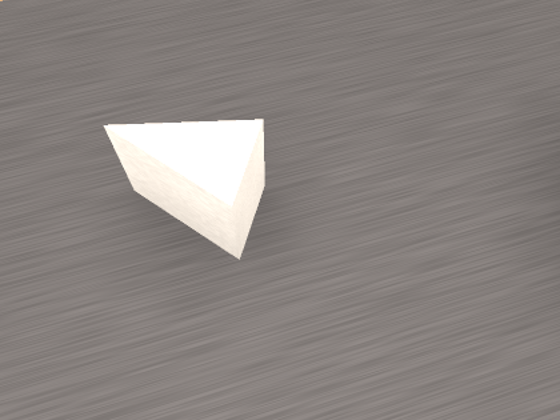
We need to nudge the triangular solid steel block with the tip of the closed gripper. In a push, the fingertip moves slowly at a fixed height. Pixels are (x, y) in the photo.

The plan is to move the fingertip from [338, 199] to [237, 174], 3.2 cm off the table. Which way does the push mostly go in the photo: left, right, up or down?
left

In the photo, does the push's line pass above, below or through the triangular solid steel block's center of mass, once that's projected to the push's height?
Through it

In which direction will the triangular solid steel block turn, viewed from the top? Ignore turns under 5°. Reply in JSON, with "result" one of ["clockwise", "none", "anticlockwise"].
{"result": "none"}
